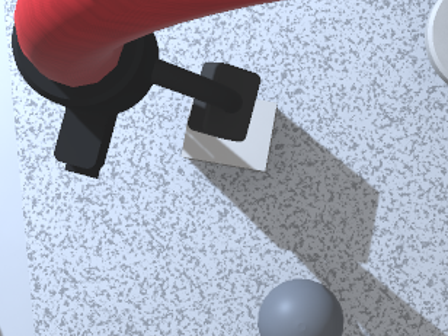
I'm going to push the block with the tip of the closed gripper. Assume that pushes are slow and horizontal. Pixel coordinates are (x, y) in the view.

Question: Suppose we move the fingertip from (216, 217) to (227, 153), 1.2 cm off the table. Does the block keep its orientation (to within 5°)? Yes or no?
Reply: Yes

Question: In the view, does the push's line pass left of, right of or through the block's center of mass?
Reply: Through it

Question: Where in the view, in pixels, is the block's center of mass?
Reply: (230, 132)
